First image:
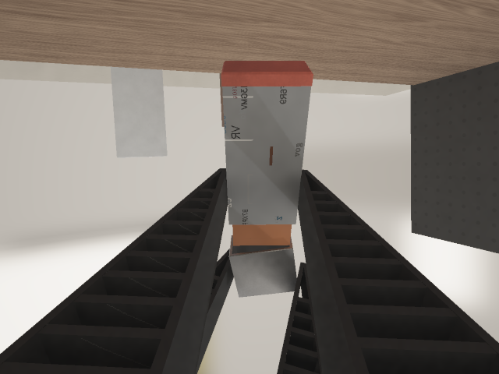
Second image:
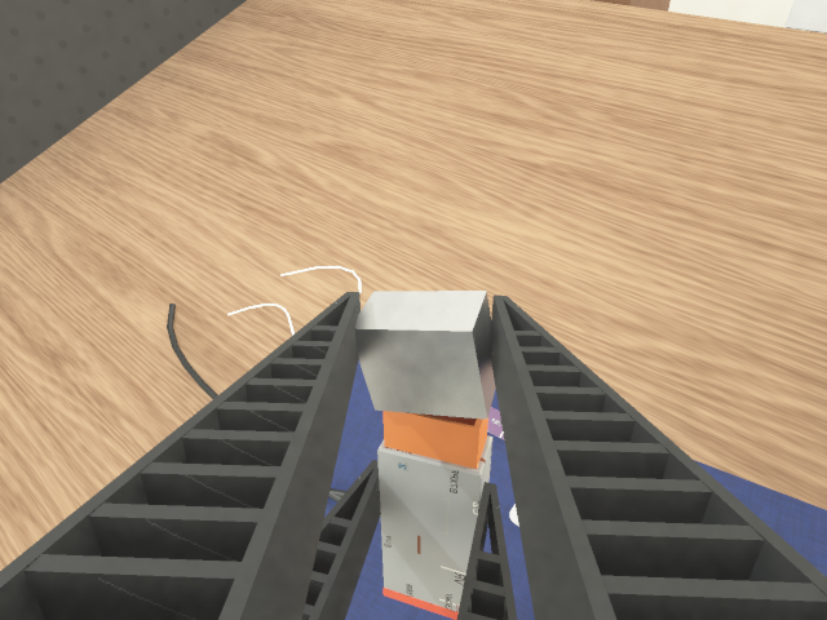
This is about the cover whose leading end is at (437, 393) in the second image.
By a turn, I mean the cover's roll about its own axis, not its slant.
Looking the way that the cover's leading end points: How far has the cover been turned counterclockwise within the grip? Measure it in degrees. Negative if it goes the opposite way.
-16
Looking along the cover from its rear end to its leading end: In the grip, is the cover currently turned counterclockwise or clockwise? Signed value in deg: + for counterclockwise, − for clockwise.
-16
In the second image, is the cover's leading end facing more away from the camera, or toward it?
Away
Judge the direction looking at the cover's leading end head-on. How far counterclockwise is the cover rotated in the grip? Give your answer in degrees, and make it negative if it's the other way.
16
